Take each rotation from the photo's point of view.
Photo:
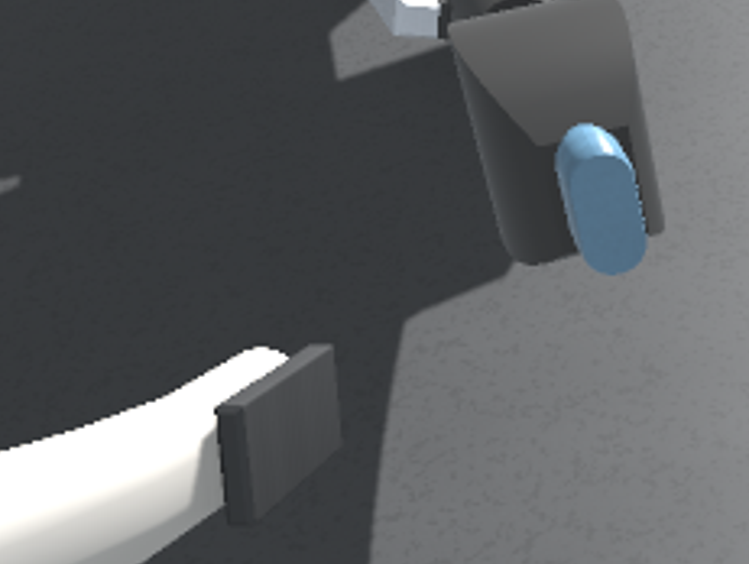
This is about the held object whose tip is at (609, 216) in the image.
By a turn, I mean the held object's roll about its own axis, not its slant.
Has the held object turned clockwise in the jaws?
No
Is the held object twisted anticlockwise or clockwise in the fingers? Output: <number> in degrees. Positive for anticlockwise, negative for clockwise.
18
